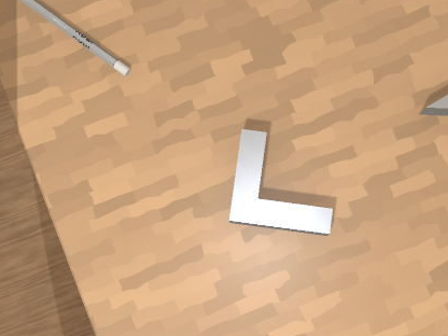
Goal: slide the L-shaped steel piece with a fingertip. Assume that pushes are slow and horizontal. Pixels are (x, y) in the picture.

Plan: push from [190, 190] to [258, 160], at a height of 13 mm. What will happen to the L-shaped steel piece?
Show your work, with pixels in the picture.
In the picture, it goes mostly right.
The center of mass is at [268, 195].
The push's line passes above the center of mass.
Pushing right, above the center of mass, turns it clockwise.
Answer: It slides, and turns clockwise by about 30° (seen from above).
